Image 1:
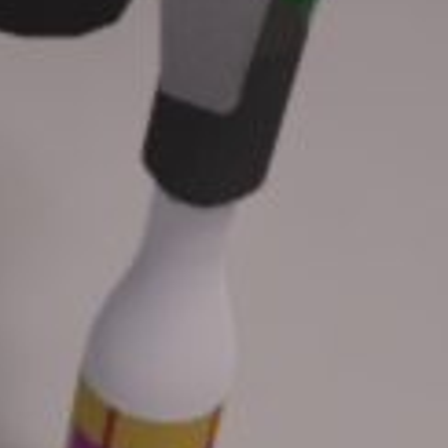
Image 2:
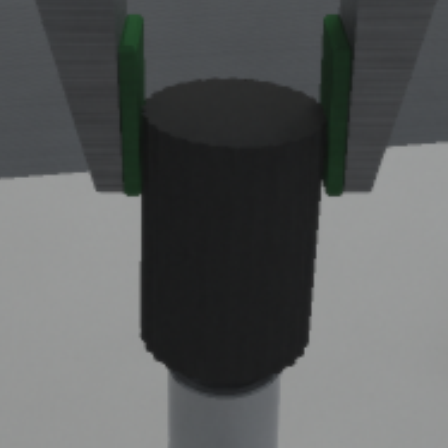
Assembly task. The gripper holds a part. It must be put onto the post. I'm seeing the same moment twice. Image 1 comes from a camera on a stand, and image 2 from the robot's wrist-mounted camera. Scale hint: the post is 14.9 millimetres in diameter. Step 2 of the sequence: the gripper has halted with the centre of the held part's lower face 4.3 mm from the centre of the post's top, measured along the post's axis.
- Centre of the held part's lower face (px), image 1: (203, 163)
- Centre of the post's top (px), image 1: (197, 182)
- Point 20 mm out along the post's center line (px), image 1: (218, 89)
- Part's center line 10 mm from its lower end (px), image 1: (215, 118)
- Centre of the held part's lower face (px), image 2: (224, 330)
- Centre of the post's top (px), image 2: (224, 359)
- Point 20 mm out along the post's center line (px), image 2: (226, 226)
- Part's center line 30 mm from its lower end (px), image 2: (234, 116)
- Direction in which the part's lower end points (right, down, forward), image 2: [-0.04, 0.92, 0.38]
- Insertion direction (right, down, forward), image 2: [-0.01, 0.91, 0.41]
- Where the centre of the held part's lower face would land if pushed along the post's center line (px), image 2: (224, 357)
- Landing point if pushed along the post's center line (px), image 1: (198, 183)

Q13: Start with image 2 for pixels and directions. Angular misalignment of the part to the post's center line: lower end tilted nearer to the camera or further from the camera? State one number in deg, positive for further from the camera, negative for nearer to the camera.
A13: -2

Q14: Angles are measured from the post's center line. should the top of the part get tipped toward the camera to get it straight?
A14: yes

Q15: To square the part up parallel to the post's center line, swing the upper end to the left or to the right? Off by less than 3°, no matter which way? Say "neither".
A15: neither

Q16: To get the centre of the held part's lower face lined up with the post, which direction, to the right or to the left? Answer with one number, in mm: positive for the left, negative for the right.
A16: 0.0
